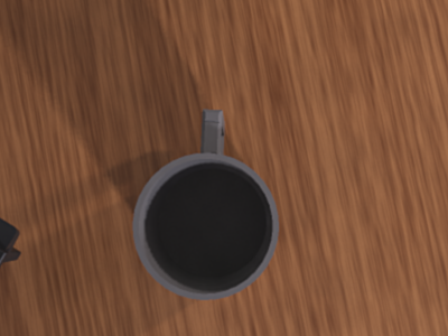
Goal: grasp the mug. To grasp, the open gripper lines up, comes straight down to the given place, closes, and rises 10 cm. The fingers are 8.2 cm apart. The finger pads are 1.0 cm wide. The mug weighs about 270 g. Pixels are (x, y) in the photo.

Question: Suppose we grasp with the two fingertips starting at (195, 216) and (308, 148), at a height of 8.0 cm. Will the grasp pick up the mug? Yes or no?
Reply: Yes
